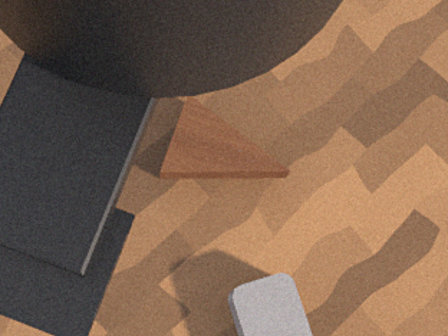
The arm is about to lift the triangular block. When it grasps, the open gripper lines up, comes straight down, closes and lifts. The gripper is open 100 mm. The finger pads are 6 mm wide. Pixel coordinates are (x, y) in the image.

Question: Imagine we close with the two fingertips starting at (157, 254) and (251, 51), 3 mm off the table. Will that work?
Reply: Yes
